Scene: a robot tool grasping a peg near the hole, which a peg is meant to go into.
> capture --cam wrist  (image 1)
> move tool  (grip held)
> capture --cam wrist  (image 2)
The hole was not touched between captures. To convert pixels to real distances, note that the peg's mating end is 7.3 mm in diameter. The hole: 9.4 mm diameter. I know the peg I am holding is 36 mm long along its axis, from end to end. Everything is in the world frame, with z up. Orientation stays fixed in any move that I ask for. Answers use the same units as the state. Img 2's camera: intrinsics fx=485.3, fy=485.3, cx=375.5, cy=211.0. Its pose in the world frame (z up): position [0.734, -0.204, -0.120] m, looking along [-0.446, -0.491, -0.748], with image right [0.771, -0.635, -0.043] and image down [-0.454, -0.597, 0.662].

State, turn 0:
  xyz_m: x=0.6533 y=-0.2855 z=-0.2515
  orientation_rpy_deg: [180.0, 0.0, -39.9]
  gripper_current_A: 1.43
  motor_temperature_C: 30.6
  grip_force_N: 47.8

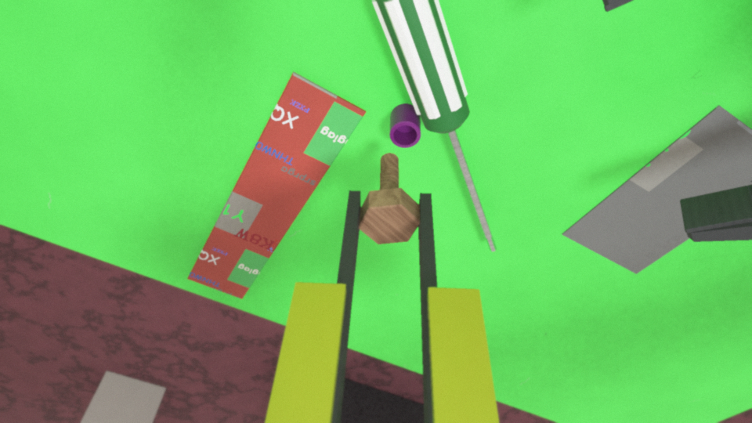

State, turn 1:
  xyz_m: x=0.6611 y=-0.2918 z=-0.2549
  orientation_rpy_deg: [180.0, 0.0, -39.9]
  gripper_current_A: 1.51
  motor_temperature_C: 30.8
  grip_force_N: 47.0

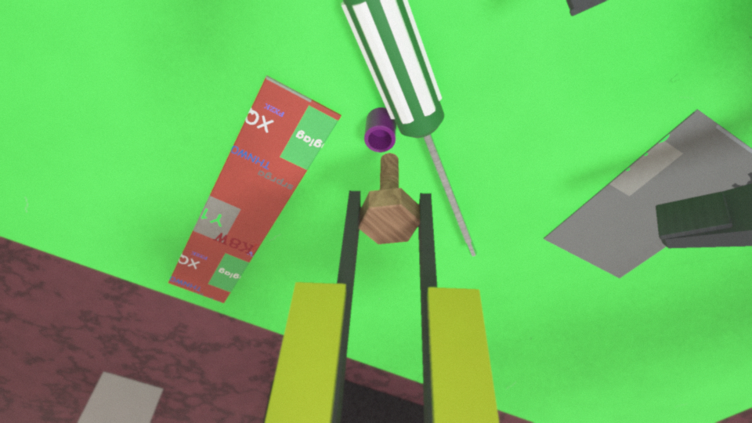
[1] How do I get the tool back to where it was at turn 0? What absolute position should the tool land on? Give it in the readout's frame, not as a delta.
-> x=0.6533 y=-0.2855 z=-0.2515
